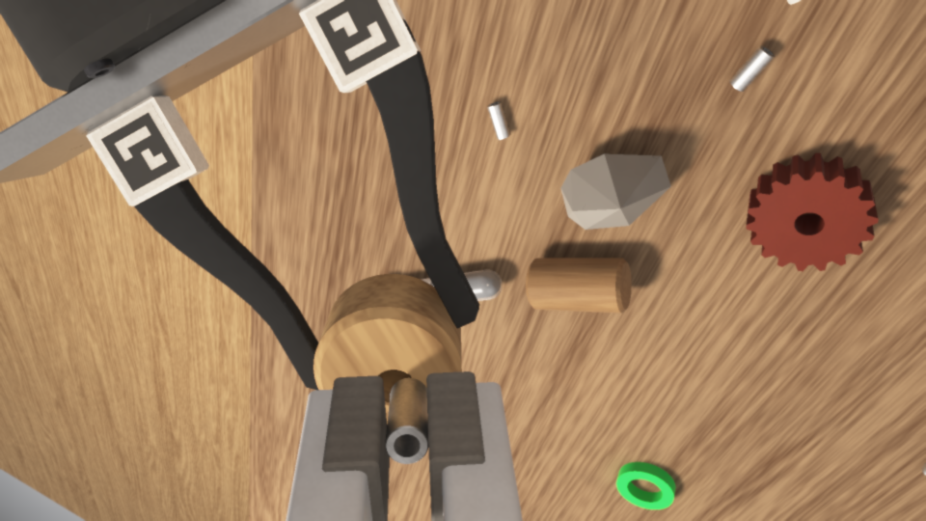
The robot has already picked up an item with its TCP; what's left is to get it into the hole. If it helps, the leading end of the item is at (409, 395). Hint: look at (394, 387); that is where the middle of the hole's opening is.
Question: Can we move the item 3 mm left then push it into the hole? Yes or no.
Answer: No. Tilt the item's tail end 8° to the far side, pivoting on its leading end. Then make that move, and push it straight in.
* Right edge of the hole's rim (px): (415, 390)
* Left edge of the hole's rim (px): (373, 385)
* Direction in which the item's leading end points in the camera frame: [-0.05, -0.28, 0.96]
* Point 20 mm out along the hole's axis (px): (384, 455)
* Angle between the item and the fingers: 17°
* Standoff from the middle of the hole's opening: 2 mm
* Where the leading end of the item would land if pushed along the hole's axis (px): (409, 390)
